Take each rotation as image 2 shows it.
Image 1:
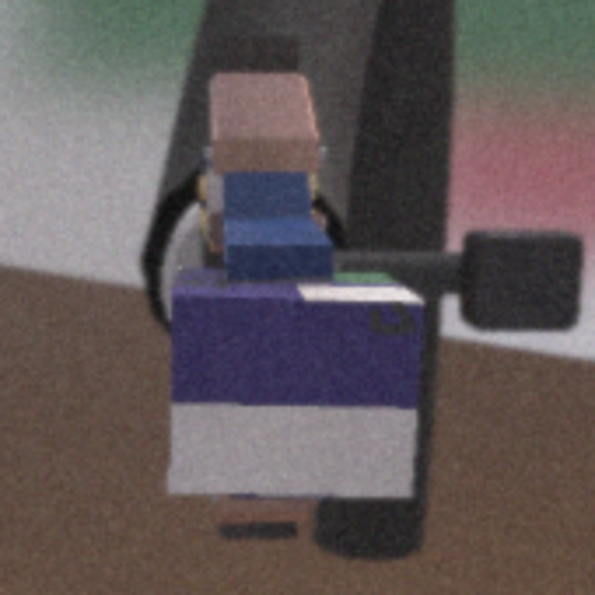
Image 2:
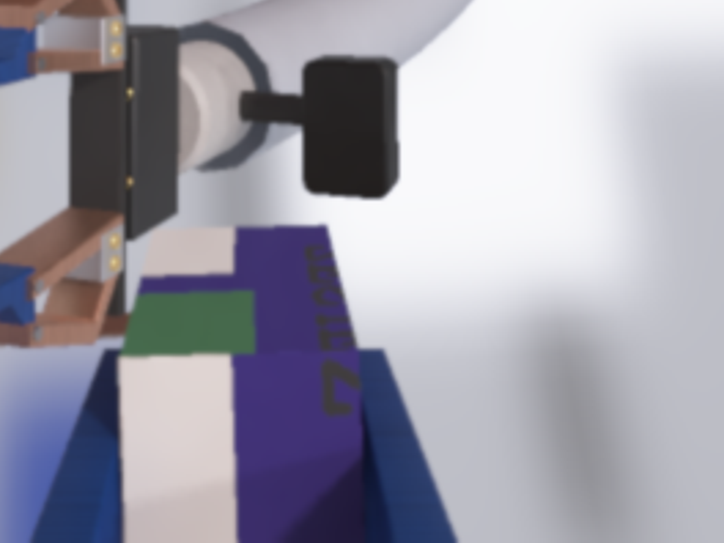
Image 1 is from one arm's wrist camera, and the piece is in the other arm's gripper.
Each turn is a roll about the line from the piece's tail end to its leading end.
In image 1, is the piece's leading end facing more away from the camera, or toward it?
Toward

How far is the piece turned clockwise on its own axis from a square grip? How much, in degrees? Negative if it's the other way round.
-1.8

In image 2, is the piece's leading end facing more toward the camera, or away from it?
Away
